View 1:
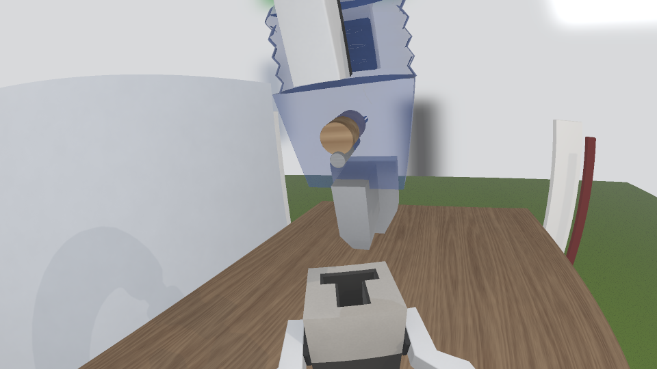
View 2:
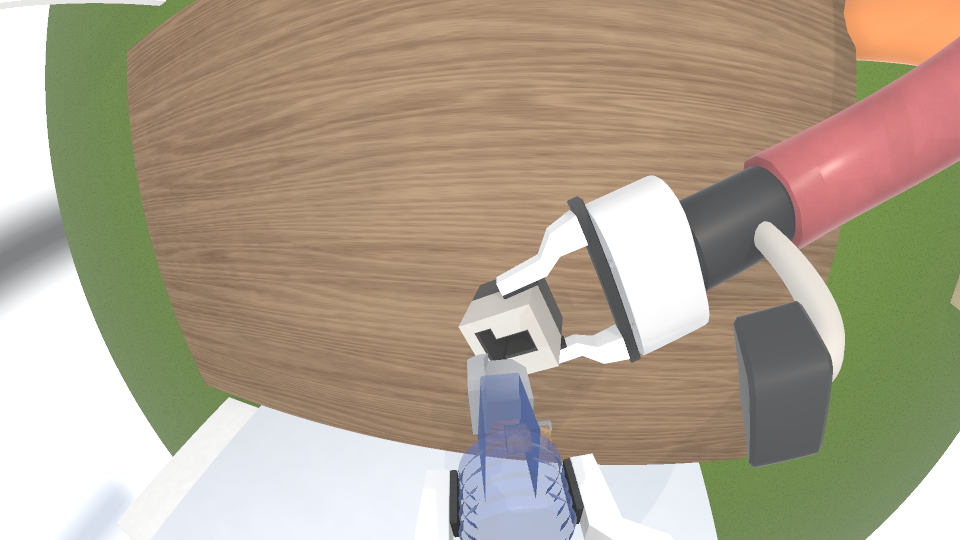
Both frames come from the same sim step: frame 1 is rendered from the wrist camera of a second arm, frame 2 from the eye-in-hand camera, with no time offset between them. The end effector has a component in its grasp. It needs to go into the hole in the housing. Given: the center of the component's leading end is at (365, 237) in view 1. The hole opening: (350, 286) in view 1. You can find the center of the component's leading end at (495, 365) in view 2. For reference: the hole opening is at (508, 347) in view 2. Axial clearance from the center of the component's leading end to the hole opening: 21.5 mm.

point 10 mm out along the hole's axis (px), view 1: (349, 265)
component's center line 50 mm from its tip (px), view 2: (509, 464)
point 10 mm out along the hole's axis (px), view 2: (505, 360)
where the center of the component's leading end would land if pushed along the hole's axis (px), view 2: (505, 336)
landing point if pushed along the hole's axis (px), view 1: (366, 286)
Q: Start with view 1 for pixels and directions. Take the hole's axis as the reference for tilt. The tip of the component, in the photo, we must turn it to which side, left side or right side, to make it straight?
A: left
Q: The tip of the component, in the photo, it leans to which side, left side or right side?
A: right
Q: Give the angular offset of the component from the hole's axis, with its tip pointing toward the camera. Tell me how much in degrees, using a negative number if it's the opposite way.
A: -16
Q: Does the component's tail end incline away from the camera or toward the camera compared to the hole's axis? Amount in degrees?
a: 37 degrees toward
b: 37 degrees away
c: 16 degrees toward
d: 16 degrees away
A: c
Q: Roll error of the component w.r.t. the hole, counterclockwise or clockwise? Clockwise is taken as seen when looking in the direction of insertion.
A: clockwise
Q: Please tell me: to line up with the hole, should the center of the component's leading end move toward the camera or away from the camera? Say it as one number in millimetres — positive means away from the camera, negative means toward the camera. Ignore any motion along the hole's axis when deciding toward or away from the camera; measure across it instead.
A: 0.4
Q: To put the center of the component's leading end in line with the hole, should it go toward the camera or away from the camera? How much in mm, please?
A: away, 0.4 mm
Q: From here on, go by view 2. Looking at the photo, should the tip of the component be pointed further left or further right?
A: It should be pointed further right.
